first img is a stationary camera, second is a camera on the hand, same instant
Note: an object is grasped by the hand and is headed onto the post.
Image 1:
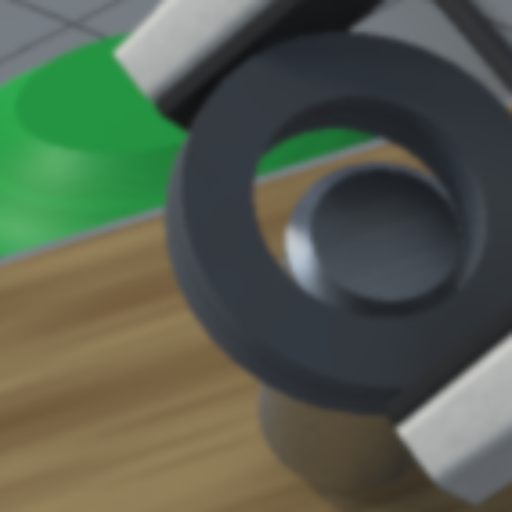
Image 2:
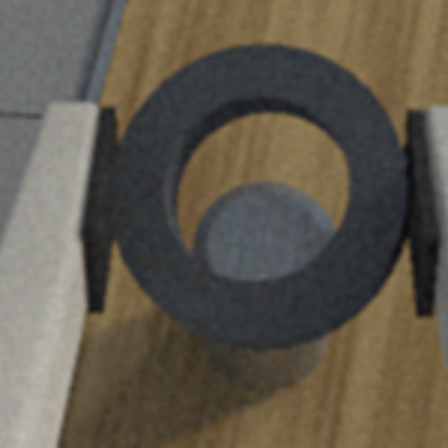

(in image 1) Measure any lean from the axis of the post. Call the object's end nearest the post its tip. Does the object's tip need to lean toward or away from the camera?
It needs to lean toward the camera.
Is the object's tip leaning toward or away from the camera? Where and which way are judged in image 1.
It's leaning away from the camera.
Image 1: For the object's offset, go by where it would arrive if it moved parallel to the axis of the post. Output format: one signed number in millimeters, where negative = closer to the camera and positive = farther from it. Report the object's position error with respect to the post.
-2.4
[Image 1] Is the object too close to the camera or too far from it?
Too close
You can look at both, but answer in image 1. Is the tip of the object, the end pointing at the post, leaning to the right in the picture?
No
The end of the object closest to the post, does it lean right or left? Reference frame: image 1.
It leans left.
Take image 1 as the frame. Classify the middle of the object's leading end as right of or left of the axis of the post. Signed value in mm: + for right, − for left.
-2.3
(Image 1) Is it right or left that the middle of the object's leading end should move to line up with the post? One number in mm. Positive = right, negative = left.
2.3
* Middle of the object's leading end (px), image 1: (350, 236)
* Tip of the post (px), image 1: (385, 233)
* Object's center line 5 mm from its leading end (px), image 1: (370, 206)
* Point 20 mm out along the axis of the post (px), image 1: (419, 79)
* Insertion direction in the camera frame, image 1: [-0.08, 0.56, 0.82]
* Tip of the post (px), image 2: (265, 246)
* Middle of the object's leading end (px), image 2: (265, 201)
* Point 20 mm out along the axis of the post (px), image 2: (267, 167)
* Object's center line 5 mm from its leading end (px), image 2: (255, 186)
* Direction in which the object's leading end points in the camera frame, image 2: [0.20, 0.41, 0.89]
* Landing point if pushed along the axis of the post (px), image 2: (265, 211)
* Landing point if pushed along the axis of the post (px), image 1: (346, 256)
